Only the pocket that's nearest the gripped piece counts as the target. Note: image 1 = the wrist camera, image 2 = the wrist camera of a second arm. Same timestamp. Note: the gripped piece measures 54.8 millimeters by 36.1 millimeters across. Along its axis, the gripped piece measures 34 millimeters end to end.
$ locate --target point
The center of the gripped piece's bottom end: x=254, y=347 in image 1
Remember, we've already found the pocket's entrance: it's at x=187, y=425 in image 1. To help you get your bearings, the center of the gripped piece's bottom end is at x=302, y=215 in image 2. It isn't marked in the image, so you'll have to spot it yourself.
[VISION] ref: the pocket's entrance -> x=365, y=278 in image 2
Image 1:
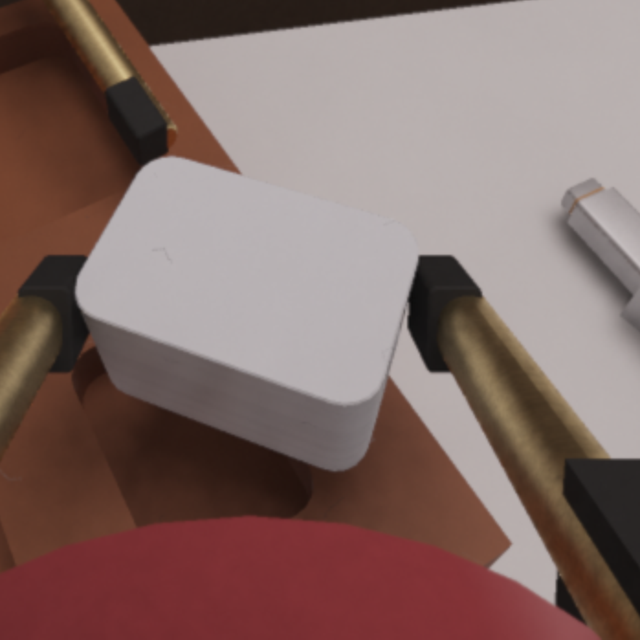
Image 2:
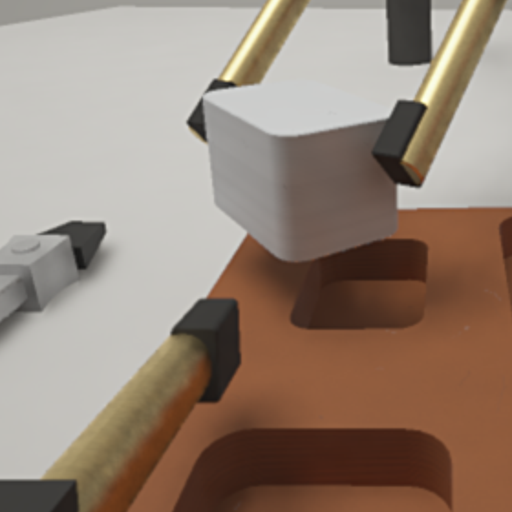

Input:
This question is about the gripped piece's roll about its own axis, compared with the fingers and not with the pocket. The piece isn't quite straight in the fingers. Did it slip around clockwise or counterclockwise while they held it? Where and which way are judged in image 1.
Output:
It slipped around clockwise, 21 degrees.

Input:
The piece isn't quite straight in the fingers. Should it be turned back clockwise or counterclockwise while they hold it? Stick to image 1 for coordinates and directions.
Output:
It should be turned back counterclockwise, 21 degrees.

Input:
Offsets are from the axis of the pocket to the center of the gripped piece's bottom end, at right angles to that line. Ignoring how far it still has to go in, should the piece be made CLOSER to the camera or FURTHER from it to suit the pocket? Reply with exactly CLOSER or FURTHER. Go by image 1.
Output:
CLOSER

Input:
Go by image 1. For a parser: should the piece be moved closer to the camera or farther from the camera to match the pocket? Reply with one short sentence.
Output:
It should be moved closer to the camera.

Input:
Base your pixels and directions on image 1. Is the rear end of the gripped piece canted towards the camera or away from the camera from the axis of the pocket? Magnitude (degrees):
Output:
towards, 1 deg

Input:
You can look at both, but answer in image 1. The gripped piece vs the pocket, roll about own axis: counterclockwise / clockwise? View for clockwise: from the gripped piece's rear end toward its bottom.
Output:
counterclockwise

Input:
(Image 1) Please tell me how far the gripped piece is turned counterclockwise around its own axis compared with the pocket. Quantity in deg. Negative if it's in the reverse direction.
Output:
+39

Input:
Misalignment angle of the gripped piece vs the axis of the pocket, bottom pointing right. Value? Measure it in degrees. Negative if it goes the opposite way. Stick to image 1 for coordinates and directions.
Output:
+2
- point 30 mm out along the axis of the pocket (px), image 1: x=176, y=367
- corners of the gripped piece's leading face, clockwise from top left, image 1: x=171, y=239, x=405, y=314, x=358, y=482, x=96, y=382
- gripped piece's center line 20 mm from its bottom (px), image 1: x=250, y=302
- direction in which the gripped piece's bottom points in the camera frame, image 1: [0.04, 0.64, 0.77]
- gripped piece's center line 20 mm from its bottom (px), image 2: x=298, y=150
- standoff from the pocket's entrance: 20.9 mm
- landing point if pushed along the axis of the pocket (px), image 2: x=309, y=278
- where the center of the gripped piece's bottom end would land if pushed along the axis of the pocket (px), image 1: x=254, y=388
